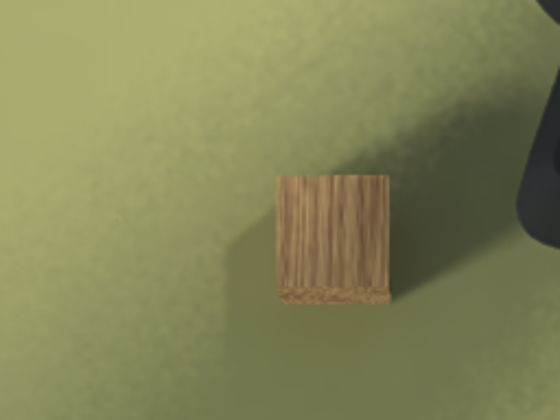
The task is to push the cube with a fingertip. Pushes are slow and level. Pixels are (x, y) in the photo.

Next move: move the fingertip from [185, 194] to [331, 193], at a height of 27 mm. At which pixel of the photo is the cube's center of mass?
[334, 241]

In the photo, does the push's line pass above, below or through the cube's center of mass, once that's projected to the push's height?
Above it

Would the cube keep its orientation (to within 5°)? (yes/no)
no
